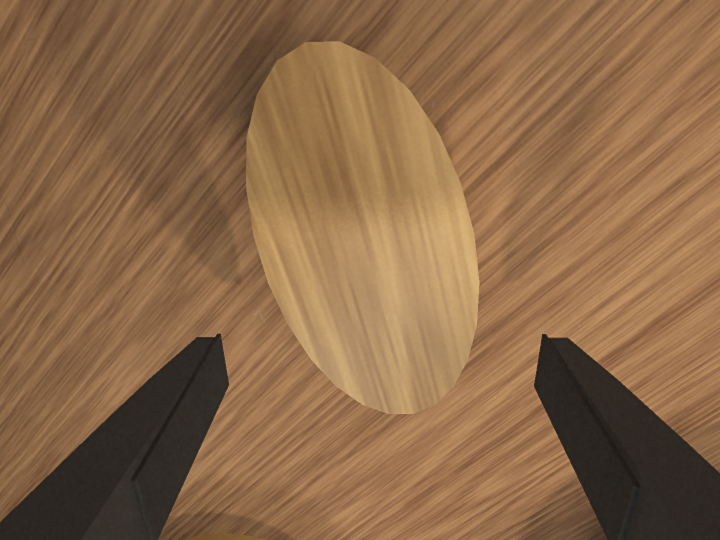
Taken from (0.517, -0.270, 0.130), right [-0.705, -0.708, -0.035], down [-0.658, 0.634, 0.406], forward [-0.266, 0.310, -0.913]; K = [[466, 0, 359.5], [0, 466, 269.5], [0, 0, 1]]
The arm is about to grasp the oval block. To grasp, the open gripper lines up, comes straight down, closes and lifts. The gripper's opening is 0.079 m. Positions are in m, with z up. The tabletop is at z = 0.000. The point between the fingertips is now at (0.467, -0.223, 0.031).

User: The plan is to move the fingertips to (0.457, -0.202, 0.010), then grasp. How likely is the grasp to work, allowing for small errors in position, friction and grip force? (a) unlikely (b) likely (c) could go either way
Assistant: a
